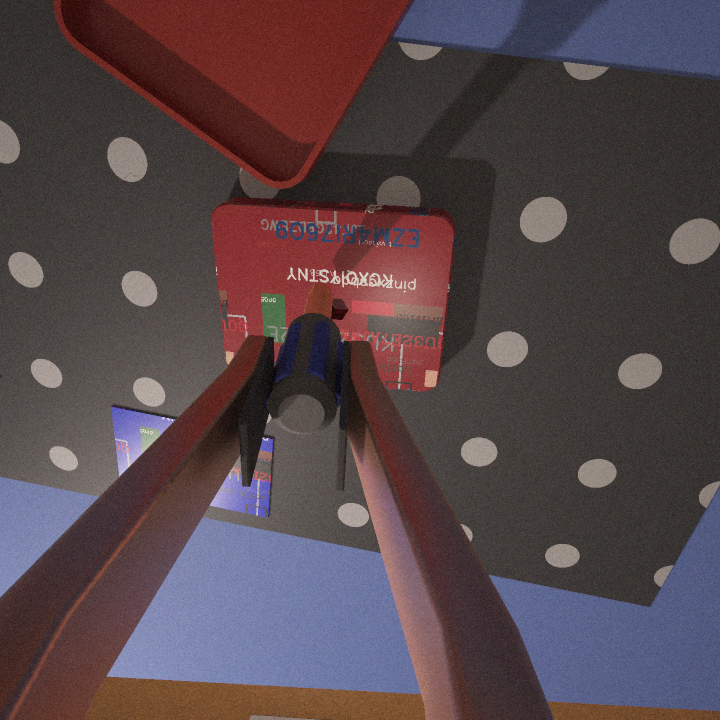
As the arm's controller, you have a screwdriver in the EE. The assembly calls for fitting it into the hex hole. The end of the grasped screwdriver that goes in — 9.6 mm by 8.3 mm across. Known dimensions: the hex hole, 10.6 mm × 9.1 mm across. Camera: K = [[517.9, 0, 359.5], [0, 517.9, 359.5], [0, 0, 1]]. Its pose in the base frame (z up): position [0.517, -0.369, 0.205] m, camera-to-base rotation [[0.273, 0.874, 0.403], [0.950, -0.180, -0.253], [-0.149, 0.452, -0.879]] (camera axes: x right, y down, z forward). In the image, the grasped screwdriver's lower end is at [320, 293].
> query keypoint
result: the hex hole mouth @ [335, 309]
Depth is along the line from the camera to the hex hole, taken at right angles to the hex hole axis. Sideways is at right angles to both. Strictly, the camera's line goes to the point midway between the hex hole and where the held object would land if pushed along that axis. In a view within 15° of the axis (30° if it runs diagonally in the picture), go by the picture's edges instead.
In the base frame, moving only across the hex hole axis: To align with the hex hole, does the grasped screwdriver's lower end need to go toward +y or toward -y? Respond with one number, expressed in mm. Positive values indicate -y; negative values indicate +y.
-2
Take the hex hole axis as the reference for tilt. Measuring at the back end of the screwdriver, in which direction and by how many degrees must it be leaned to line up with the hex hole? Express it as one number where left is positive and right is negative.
+8.5°
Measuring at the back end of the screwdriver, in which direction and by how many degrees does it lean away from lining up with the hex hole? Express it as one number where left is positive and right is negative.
-8.5°
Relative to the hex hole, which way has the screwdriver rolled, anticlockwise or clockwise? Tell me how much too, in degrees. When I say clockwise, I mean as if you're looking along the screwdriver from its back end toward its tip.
Clockwise, 2.2 degrees
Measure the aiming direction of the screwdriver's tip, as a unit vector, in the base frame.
[-0.07, -0.14, -0.99]
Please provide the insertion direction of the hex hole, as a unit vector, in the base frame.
[0.00, 0.00, -1.00]
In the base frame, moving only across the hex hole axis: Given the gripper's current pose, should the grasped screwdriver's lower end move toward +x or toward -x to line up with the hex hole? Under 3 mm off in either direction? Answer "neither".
+x
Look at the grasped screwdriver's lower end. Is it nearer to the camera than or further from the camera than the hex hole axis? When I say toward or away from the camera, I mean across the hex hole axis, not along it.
Nearer
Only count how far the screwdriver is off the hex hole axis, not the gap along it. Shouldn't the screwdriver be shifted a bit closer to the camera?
No
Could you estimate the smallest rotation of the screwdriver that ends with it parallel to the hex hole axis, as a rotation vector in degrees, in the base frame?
[8, -4, 0]
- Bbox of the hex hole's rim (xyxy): [323, 298, 347, 319]
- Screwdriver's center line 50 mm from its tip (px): [311, 354]
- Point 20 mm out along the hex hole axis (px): [325, 328]
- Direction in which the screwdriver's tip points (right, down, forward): [-0.01, -0.48, 0.88]
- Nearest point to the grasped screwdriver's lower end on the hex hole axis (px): [332, 315]
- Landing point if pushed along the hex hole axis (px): [324, 287]
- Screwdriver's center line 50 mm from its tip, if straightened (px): [285, 349]
